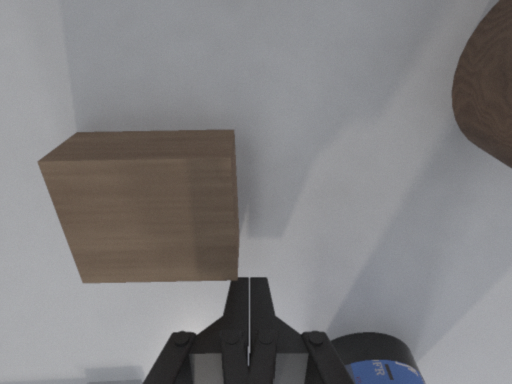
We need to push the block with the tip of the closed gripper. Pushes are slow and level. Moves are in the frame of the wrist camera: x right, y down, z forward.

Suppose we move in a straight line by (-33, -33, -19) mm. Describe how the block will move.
It slides along with almost no turn.

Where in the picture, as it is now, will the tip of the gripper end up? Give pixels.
(149, 220)

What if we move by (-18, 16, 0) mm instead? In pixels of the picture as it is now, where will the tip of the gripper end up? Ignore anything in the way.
(204, 338)

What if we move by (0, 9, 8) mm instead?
(249, 313)

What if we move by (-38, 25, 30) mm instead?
(173, 331)
